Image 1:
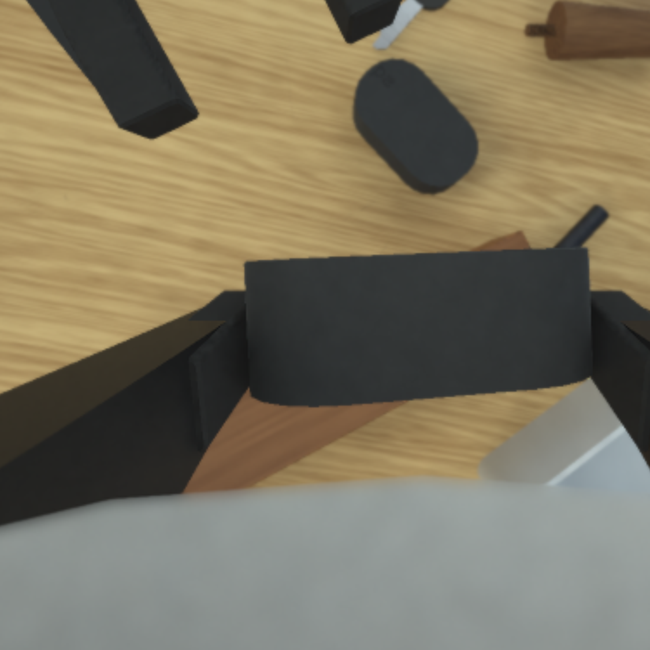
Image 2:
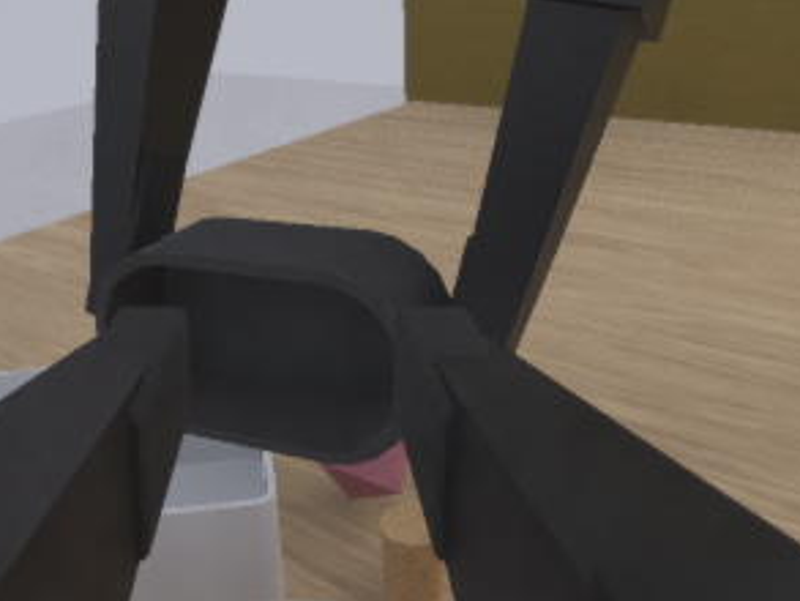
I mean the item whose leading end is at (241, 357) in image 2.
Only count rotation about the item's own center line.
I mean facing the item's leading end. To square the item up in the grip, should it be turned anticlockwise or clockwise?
clockwise
